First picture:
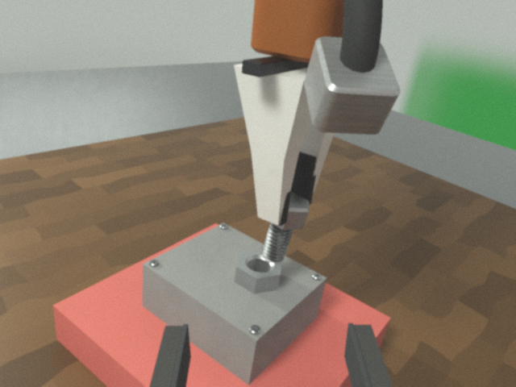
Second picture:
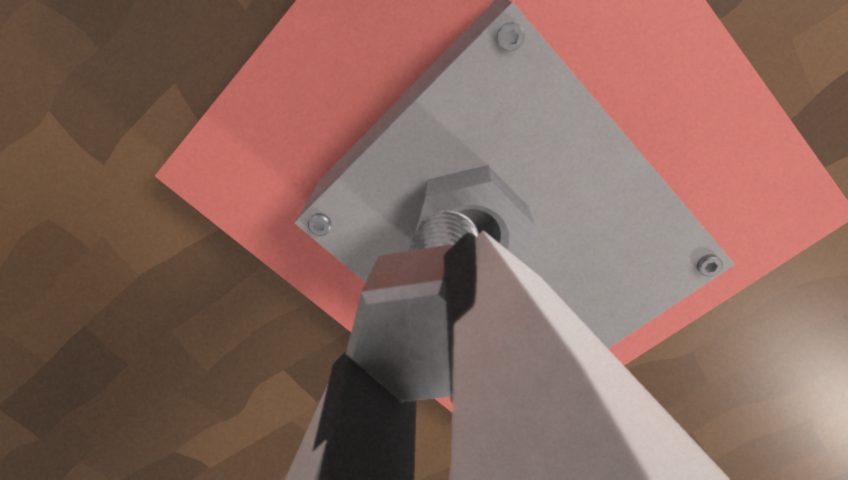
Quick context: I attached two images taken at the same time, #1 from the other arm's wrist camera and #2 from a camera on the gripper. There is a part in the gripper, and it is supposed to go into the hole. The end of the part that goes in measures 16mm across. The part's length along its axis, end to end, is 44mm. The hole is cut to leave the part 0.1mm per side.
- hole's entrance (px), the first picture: [259, 263]
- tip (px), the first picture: [272, 256]
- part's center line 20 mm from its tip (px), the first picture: [280, 231]
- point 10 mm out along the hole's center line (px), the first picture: [261, 251]
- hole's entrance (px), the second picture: [471, 239]
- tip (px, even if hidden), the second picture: [447, 237]
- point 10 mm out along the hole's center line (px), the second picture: [472, 257]
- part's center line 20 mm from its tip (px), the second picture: [437, 279]
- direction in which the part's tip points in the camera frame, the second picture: [0.16, -0.45, 0.88]
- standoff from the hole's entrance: 9.5 mm
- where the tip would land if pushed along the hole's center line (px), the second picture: [447, 221]
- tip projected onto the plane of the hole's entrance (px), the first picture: [270, 268]
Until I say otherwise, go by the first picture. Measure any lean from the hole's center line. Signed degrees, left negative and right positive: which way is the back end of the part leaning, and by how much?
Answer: +6°
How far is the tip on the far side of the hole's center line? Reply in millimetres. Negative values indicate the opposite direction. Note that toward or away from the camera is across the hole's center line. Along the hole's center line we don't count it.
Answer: -3.6
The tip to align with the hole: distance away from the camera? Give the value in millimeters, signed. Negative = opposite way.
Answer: 3.6
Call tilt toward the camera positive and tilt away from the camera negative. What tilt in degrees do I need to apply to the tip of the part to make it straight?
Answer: -2°
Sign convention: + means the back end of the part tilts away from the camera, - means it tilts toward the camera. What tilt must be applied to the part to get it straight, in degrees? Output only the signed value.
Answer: -2
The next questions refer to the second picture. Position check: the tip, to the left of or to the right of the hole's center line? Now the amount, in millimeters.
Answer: 5.9 mm left
